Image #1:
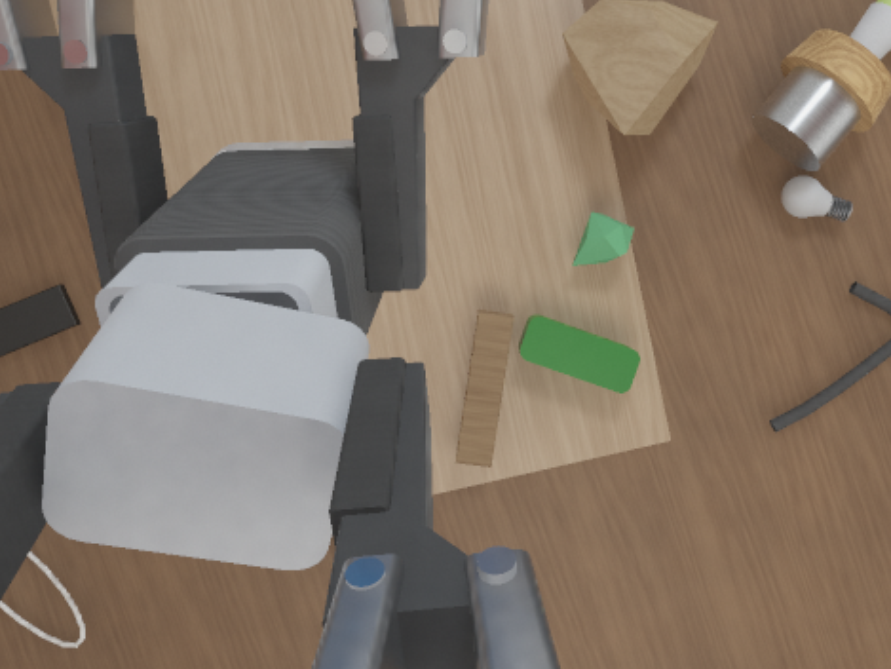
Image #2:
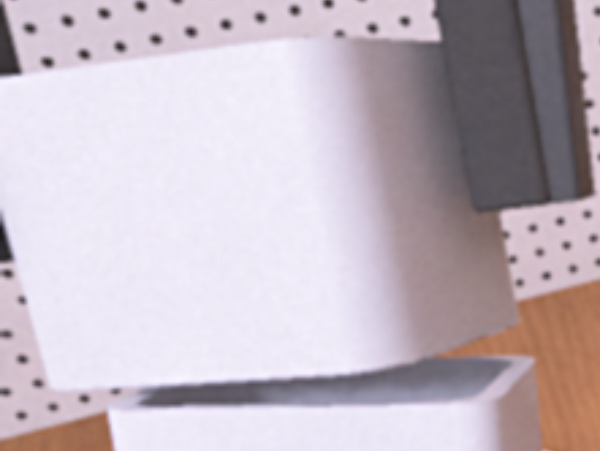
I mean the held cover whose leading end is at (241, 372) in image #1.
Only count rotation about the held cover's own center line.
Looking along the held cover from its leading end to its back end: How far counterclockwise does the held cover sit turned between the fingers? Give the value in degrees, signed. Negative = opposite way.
+18
